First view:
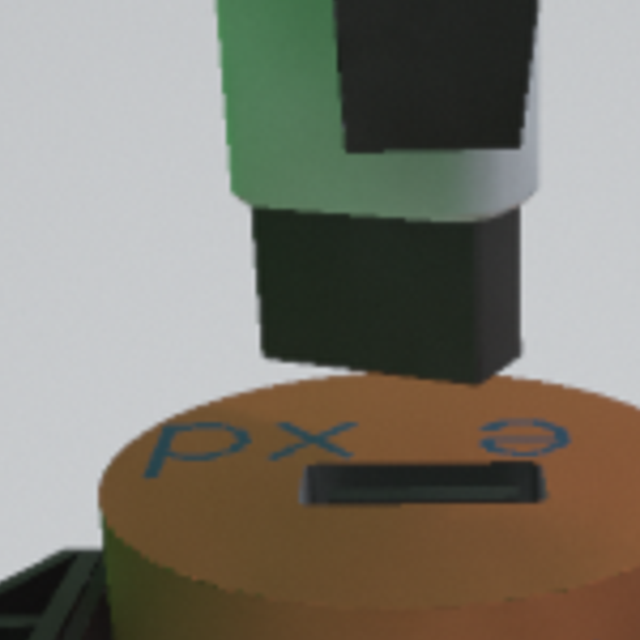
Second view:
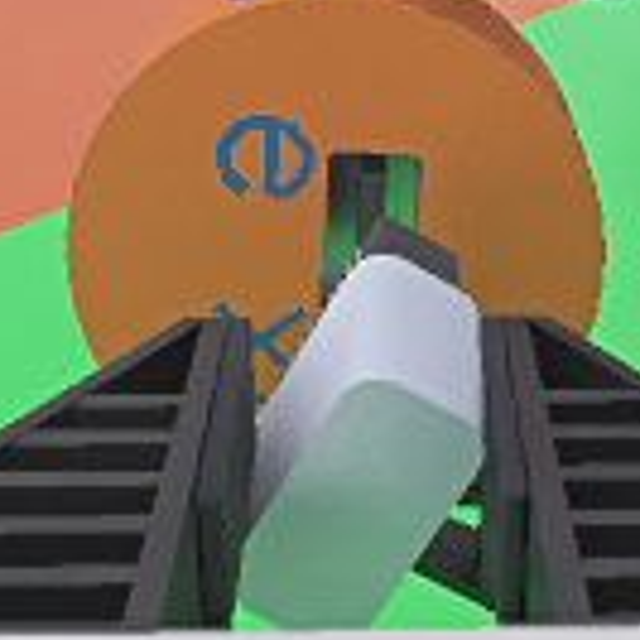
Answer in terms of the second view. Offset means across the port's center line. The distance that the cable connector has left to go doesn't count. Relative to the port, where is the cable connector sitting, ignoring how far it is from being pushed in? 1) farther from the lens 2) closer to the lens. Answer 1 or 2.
1
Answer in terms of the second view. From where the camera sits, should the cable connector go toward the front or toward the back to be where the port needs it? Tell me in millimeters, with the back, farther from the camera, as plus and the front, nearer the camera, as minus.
-2.1 mm
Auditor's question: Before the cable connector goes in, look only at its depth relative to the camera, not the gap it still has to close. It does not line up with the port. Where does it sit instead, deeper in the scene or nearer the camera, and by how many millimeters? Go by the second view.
Deeper in the scene, 2.1 mm
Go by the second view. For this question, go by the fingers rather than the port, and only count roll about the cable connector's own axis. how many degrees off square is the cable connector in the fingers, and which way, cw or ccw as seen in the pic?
31° cw
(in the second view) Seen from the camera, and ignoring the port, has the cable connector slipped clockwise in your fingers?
Yes
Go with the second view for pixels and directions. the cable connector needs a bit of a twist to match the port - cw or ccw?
ccw
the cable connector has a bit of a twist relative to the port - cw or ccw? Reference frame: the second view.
cw
